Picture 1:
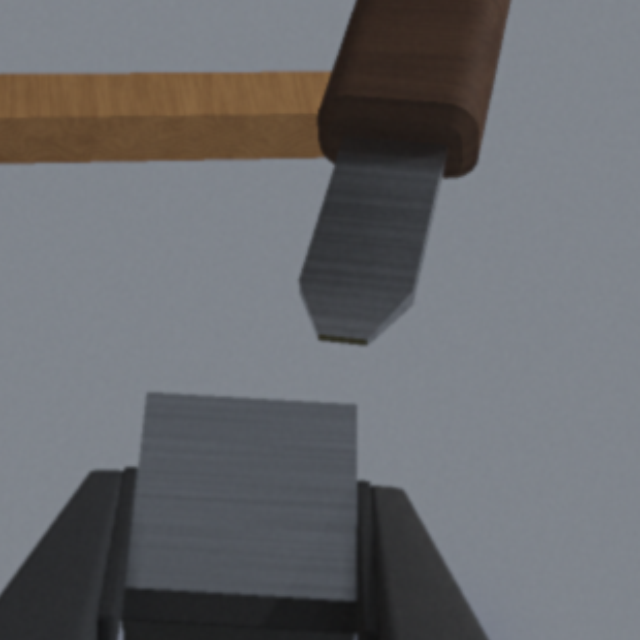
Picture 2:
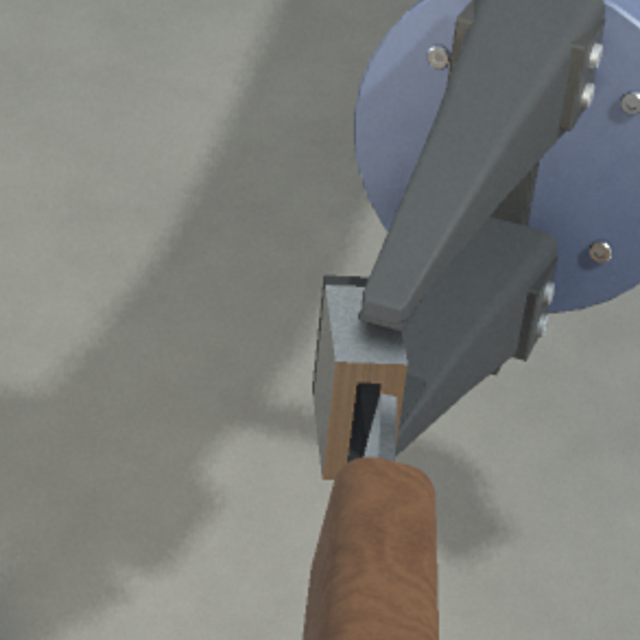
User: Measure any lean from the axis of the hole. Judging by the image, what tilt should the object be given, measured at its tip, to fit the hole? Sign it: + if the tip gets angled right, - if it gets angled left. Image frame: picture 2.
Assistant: -5°
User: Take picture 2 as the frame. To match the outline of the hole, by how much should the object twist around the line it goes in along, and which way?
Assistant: Anticlockwise, 8°.
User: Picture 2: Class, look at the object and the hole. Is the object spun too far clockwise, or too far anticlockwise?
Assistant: clockwise
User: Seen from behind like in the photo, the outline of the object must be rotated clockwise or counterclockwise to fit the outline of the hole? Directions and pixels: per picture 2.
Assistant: counterclockwise
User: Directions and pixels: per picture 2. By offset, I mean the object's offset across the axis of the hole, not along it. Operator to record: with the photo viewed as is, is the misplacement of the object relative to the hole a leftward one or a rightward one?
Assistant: Rightward
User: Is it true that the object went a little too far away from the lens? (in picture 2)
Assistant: No
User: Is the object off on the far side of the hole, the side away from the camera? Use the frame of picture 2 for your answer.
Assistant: No
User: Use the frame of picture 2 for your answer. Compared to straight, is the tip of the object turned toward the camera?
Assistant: No
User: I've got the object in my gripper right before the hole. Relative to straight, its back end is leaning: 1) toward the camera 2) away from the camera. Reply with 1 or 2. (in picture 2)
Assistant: 1
